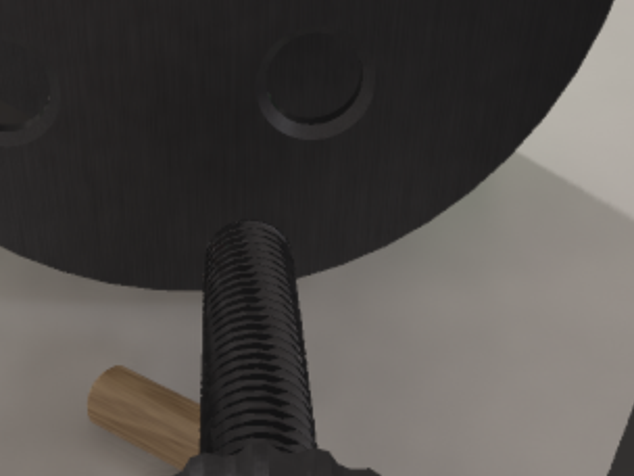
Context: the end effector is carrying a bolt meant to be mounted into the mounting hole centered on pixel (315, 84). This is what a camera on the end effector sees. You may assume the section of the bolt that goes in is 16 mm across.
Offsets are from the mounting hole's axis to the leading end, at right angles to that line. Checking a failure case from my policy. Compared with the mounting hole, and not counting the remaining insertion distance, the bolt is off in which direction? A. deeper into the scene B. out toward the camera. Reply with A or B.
A
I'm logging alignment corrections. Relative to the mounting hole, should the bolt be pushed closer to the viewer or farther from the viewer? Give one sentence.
It should be pushed closer to the viewer.
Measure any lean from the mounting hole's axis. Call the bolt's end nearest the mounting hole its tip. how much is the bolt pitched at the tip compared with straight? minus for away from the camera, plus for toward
-7°
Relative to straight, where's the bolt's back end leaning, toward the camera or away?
It's leaning toward the camera.
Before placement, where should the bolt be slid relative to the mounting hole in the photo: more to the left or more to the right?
It should be slid more to the right.
